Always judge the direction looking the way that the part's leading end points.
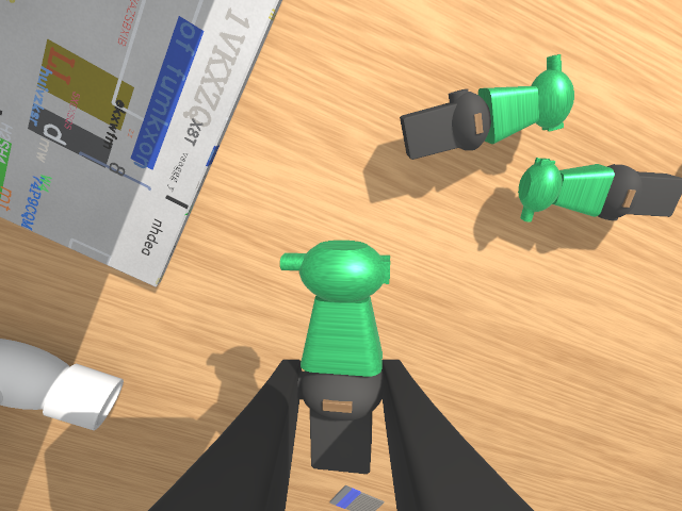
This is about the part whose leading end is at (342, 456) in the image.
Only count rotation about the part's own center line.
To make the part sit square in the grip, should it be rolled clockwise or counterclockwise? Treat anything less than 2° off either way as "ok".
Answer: counterclockwise
